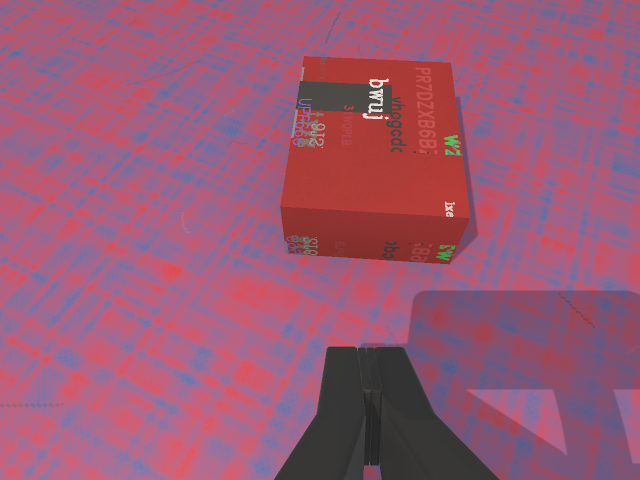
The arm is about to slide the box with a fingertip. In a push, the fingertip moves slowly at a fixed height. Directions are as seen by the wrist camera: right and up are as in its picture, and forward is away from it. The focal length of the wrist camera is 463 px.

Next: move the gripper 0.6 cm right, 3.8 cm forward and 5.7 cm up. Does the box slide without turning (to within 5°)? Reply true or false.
true
